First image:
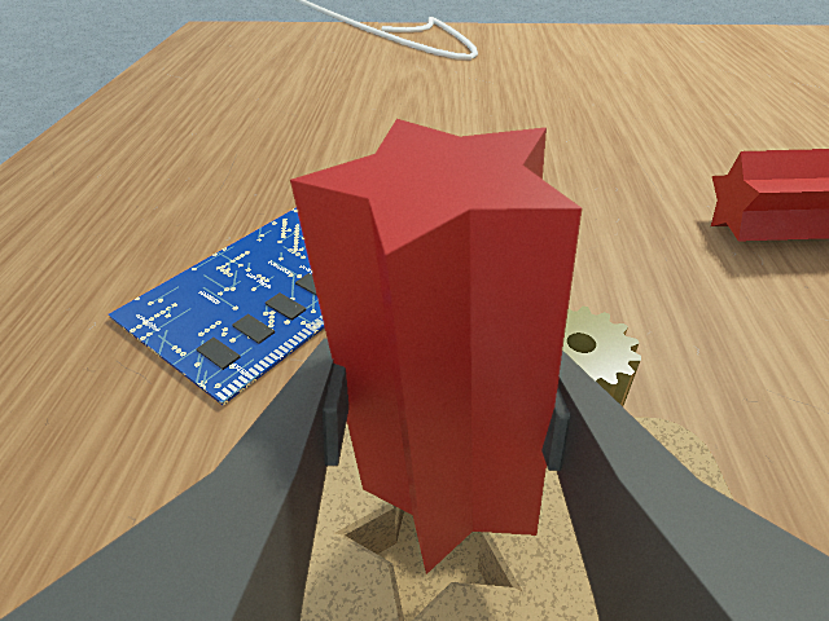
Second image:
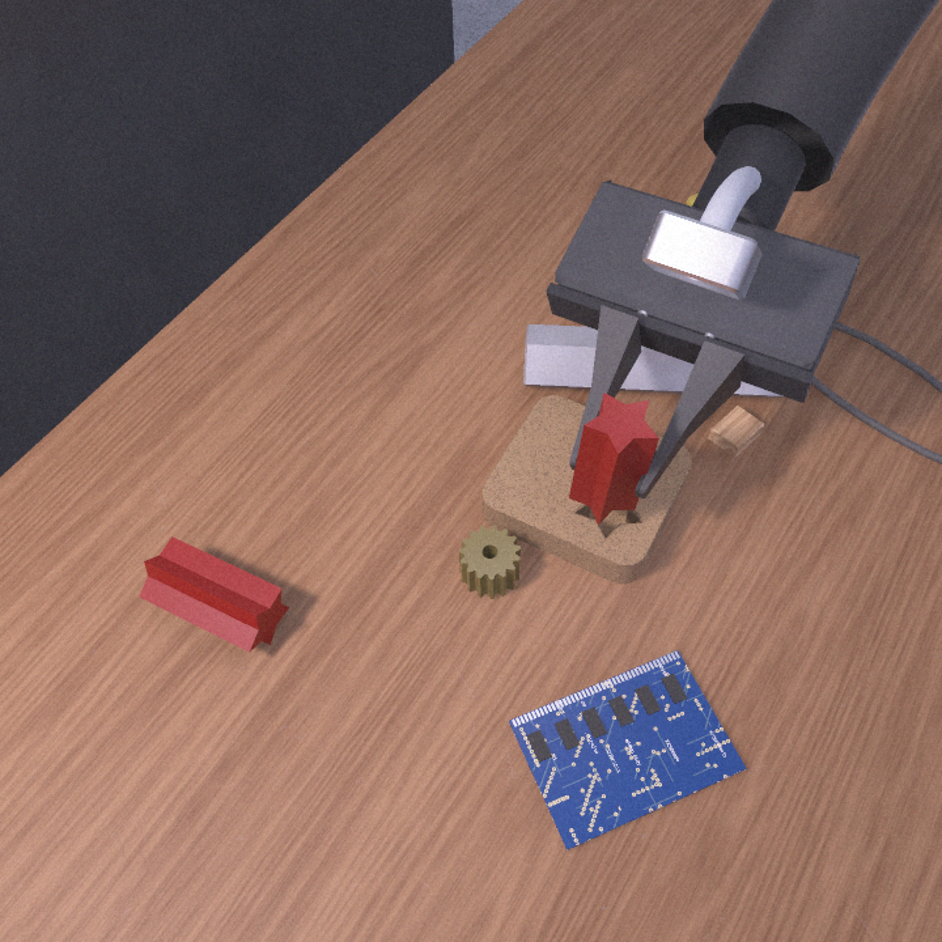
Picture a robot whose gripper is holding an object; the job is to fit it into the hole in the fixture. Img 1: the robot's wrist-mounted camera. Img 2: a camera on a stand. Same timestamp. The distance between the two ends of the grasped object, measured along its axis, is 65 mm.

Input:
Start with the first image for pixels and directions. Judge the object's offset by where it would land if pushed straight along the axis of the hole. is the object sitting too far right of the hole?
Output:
yes
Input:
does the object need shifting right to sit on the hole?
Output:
no
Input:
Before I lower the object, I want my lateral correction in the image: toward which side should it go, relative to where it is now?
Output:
The left.
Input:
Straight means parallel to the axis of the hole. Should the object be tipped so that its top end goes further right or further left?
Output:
right
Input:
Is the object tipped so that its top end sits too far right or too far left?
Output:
left
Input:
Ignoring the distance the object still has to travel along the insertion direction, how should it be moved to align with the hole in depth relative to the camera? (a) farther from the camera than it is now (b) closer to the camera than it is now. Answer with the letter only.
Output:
b
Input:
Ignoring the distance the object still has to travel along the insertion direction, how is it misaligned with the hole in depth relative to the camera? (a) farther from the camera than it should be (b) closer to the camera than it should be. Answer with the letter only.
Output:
a
